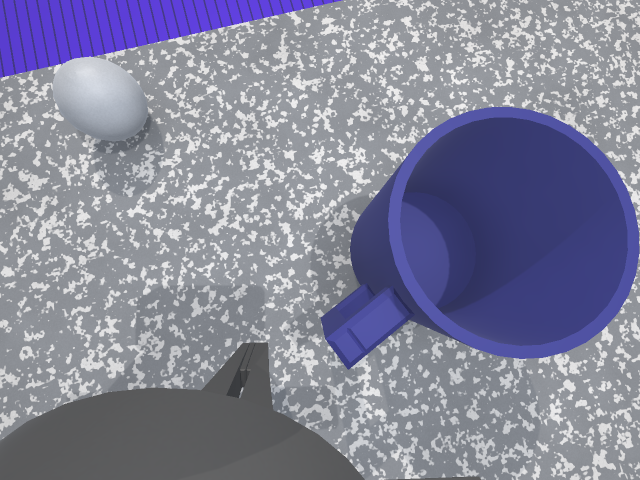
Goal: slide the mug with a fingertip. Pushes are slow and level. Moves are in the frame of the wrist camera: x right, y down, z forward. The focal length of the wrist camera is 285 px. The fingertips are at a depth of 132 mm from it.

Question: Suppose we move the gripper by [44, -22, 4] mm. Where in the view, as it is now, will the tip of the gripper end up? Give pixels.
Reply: [351, 300]

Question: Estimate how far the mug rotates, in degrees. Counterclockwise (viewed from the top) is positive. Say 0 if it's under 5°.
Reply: 0
